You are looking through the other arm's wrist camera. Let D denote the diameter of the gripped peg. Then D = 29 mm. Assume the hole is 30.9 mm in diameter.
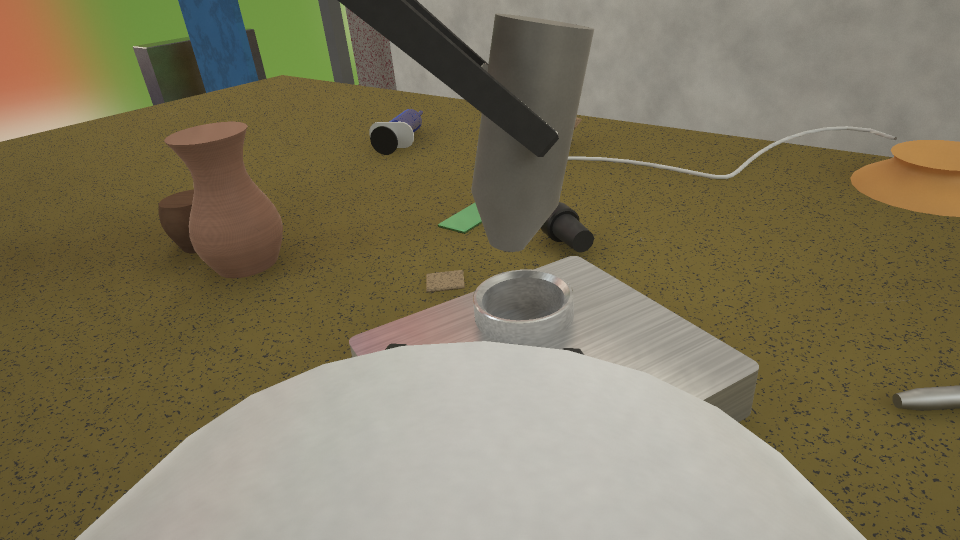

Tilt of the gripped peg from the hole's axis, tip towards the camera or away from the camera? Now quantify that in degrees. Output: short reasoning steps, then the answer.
If it were straight, the gripped peg would be seen about 63° from end-on
It's seen about 67° from end-on
Its top leans 67 - 63 = 4° away from the camera, so its tip points towards the camera
Answer: 4 deg towards
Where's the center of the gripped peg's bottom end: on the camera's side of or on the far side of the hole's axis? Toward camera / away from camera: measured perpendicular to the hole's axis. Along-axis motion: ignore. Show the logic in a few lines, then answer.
Tip at x=506, y=244, hole at x=522, y=293
Gap along the axis ≈ 24.6 mm
Pushed straight in, it lands at x=511, y=304
Its miss has a component of 10.2 px towards the camera
Scale that way ≈ 1.45 px/mm
Offset = 10.2 / 1.45 = 7.0 mm
Answer: Camera's side
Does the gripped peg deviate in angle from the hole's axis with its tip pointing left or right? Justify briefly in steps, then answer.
Tip at x=506, y=244
50 mm back along its center line: x=532, y=95
If it were straight, that would be at x=496, y=96
The difference has a component of 35.9 px right
At about 3.31 px/mm, that's 35.9 / 3.31 = 10.8 mm
Its top leans asin(10.8 / 50) = 12° that way, so its tip points left
Answer: Left
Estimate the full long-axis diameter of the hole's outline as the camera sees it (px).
83
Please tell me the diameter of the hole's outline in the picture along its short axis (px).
43
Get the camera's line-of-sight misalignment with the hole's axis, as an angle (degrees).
58
